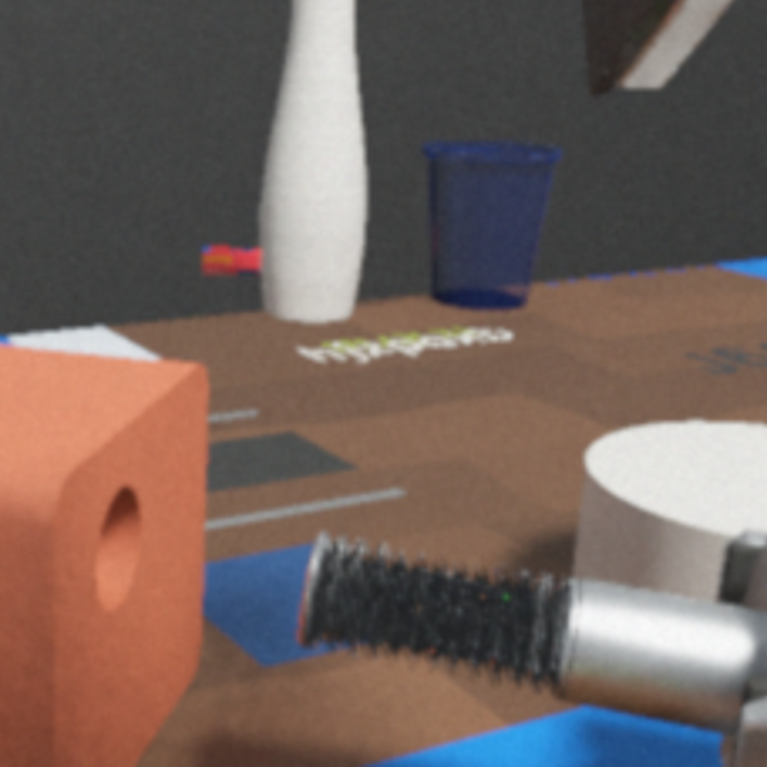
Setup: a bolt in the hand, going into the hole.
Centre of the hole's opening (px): (119, 547)
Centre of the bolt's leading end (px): (309, 589)
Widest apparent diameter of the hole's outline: 127 px
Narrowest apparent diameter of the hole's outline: 40 px
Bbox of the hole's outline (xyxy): [96, 485, 140, 610]
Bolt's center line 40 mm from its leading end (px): (743, 673)
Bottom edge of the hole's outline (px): (110, 610)
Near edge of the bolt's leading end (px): (303, 588)
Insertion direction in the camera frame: [-0.94, -0.11, 0.31]
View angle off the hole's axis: 71 deg
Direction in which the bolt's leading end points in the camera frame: [-0.96, -0.17, 0.23]
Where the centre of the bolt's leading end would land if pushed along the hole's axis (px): (134, 562)
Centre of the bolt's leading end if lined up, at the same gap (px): (300, 574)
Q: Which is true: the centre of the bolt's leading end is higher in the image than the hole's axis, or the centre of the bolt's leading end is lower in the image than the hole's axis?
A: Lower
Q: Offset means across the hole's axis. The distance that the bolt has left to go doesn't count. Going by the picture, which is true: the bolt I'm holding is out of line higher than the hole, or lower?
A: lower
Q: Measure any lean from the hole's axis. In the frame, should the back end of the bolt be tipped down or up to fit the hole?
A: up
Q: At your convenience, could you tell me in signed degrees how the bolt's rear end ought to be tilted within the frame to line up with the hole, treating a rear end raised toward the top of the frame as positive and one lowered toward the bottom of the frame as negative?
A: +2°
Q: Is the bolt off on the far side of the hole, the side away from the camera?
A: Yes
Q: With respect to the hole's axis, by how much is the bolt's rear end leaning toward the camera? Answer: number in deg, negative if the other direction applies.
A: -5
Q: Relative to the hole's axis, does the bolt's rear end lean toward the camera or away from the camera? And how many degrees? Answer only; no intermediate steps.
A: Away, 5 deg
